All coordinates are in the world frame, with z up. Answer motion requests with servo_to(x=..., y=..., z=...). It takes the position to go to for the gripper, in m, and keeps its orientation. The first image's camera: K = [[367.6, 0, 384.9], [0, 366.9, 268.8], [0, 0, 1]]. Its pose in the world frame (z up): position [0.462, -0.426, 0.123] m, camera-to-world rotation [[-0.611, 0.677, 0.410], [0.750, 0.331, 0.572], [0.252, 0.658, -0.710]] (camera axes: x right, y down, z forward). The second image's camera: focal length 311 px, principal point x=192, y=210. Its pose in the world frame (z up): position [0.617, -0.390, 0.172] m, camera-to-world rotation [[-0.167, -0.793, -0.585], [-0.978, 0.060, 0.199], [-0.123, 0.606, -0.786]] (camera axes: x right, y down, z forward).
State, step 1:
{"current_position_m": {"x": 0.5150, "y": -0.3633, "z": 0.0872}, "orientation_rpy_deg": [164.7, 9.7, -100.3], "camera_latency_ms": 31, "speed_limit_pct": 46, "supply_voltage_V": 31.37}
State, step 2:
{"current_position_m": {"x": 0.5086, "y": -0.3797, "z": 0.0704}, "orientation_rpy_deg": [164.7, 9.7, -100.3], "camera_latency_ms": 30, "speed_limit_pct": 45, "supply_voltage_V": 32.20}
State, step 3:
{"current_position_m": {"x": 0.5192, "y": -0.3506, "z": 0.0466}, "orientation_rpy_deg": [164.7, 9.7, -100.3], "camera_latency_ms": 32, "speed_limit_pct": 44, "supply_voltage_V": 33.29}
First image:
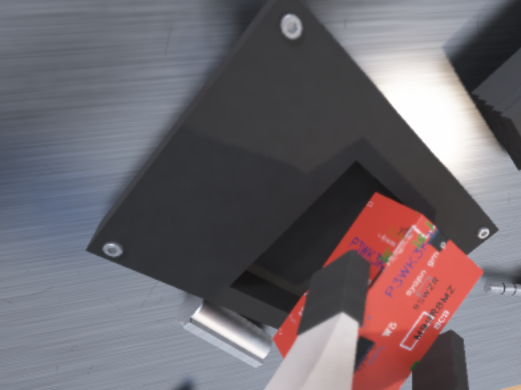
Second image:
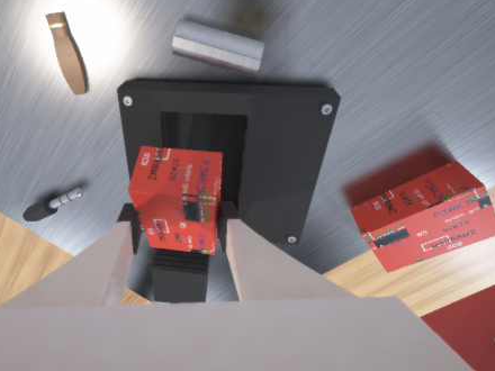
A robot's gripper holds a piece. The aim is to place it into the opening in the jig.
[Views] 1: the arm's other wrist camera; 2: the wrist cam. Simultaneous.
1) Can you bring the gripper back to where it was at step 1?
servo_to(x=0.5150, y=-0.3633, z=0.0872)
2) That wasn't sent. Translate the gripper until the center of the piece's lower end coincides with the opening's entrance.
servo_to(x=0.5205, y=-0.3588, z=0.0330)
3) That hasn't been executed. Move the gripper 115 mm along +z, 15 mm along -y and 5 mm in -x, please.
servo_to(x=0.5142, y=-0.3656, z=0.1616)
